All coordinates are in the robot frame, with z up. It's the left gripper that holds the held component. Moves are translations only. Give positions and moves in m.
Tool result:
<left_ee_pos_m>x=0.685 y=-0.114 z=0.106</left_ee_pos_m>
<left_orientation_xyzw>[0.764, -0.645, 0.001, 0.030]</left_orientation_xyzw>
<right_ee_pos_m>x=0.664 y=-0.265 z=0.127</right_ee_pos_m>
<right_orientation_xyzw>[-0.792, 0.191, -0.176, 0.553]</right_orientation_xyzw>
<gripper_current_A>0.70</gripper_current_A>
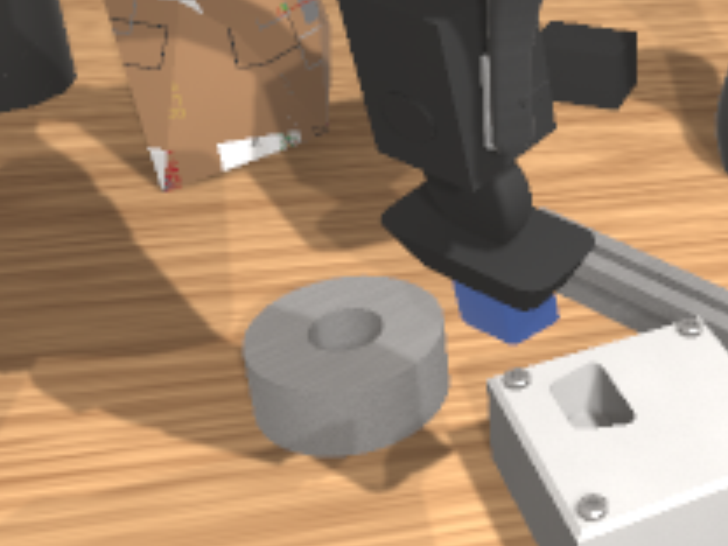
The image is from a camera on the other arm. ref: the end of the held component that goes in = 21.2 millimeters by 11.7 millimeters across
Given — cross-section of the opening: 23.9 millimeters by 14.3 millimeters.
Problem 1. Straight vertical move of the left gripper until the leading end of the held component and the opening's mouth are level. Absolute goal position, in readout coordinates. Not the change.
x=0.685 y=-0.114 z=0.077
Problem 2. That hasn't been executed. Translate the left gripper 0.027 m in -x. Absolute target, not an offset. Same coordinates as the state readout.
x=0.658 y=-0.114 z=0.106
